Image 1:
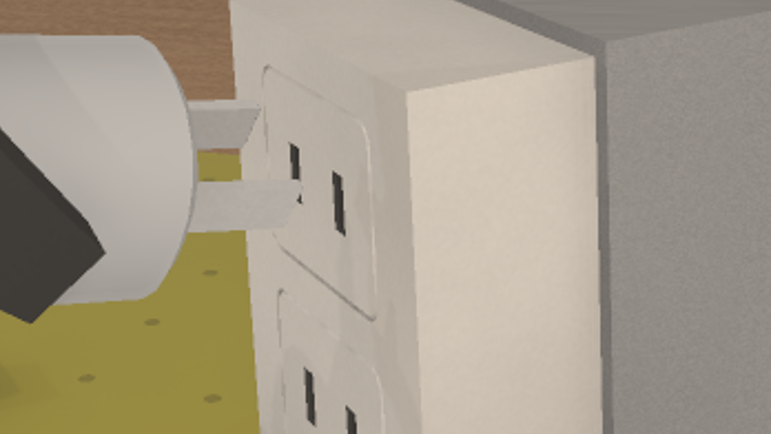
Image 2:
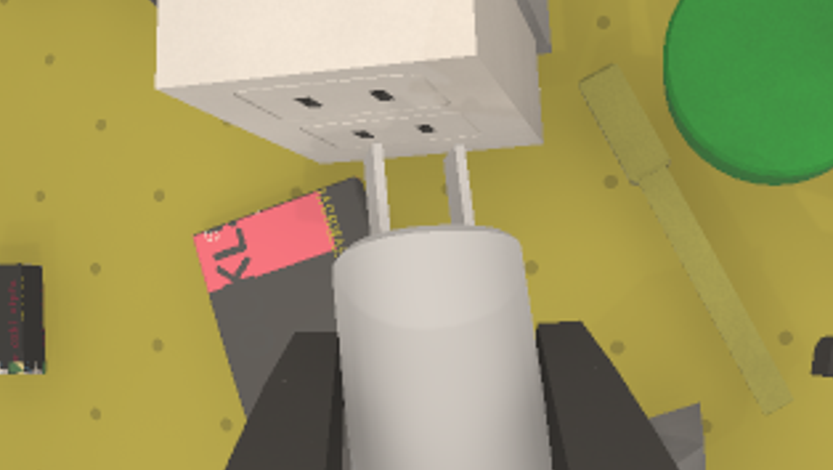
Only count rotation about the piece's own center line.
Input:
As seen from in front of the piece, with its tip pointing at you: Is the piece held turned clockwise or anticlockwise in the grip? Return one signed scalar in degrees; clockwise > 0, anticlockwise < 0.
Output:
-16
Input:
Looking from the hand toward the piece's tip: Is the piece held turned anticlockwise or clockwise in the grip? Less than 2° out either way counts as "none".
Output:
clockwise
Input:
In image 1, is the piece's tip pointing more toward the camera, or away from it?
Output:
away
